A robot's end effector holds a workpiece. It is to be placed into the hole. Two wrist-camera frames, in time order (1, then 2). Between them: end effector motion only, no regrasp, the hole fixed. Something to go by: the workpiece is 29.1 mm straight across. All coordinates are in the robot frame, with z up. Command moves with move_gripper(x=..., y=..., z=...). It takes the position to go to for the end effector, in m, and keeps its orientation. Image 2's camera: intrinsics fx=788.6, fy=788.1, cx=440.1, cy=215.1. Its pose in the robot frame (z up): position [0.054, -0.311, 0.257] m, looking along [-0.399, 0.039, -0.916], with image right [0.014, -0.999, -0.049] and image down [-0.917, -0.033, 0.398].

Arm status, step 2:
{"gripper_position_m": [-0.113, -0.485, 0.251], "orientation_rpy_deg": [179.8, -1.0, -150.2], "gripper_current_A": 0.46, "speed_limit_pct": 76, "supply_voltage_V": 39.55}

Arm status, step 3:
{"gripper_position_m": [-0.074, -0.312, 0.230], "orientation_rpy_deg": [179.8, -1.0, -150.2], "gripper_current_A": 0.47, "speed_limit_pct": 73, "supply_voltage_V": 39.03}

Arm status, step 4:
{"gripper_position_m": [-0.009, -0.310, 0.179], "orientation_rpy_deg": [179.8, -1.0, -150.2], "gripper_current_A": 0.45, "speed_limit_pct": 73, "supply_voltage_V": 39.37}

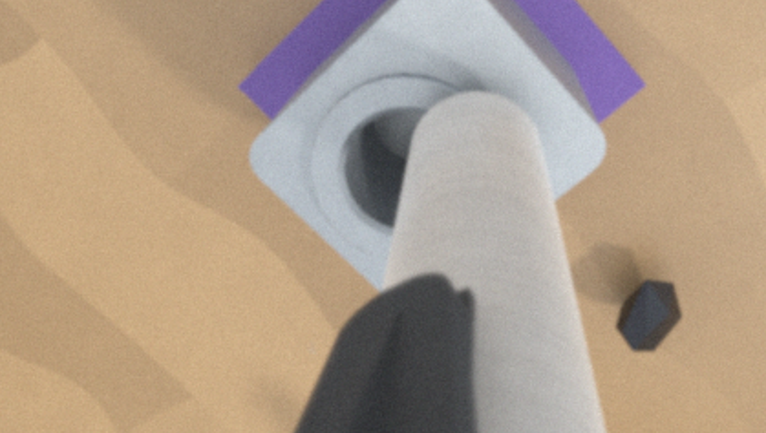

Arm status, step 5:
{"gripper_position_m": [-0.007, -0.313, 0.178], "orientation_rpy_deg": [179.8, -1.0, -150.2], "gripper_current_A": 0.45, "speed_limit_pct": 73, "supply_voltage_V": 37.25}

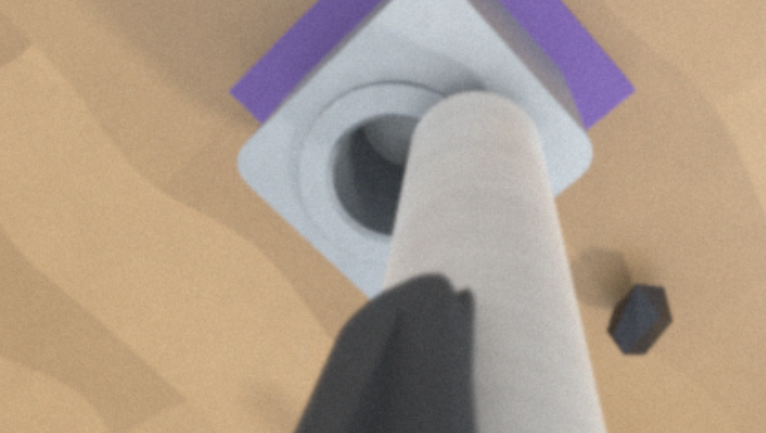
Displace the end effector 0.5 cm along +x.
move_gripper(x=-0.002, y=-0.313, z=0.178)
